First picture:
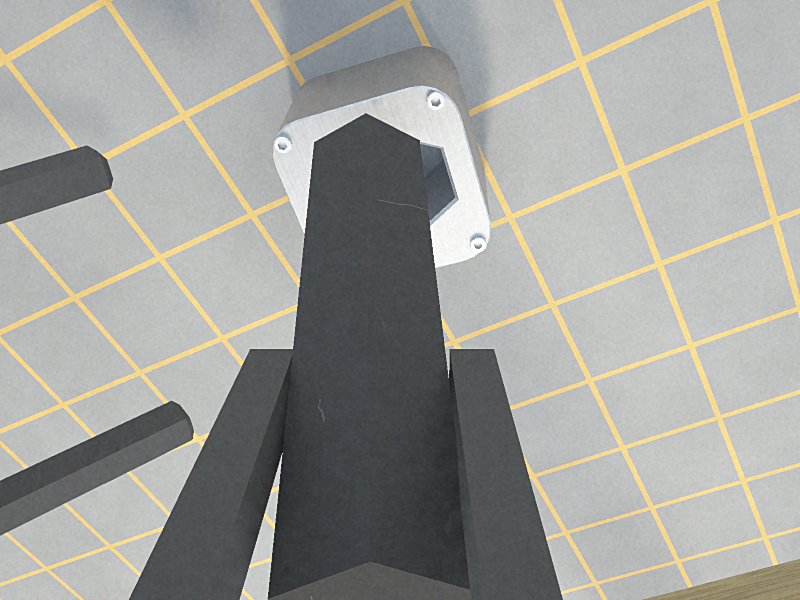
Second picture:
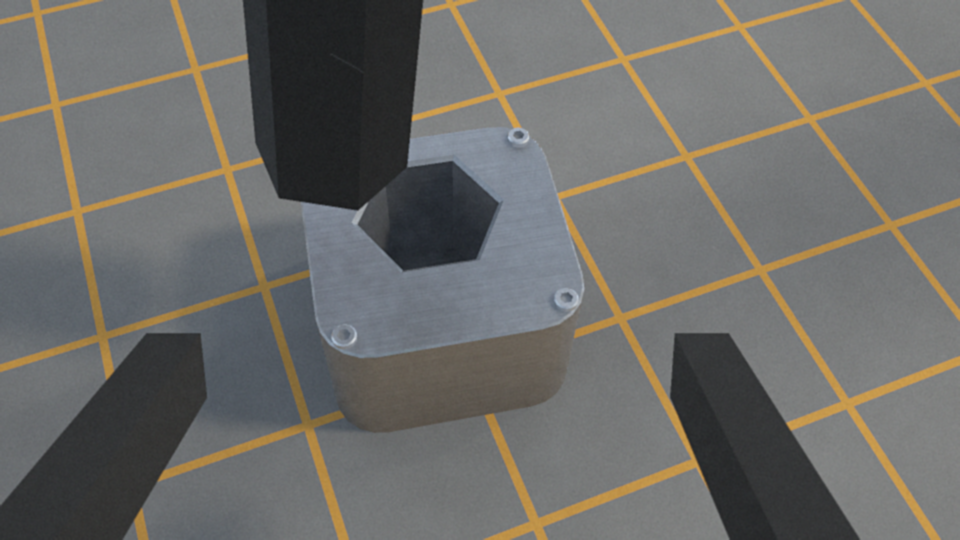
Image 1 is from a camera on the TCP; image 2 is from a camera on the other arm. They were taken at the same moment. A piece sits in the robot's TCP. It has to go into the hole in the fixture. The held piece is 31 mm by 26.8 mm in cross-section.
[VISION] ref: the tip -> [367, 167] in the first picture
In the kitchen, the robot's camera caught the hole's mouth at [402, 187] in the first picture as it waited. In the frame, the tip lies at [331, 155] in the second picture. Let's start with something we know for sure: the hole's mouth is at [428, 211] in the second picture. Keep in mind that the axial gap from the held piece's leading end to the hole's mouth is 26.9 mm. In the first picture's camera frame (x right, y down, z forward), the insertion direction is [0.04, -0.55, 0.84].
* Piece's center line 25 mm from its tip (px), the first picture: [368, 221]
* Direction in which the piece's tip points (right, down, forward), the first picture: [-0.04, -0.63, 0.78]

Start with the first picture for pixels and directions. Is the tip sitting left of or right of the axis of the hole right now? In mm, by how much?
10 mm left

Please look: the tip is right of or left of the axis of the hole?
Left

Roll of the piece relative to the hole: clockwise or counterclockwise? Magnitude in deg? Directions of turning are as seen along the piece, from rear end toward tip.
17° clockwise

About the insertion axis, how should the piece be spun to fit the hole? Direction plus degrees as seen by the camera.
CCW 17°

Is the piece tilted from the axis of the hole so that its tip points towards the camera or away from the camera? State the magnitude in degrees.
5° towards
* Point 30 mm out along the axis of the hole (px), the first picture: [397, 235]
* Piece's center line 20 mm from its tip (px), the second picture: [331, 80]
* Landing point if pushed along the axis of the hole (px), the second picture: [344, 231]
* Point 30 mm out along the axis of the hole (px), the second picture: [424, 123]

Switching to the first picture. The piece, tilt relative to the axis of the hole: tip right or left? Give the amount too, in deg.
5° left

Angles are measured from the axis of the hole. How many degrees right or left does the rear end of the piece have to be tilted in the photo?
5° left.
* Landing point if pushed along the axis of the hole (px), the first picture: [375, 129]

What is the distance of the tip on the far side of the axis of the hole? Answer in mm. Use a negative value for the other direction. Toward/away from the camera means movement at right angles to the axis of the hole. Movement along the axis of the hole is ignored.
-17

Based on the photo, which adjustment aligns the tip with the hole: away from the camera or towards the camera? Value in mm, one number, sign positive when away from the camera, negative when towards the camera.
17
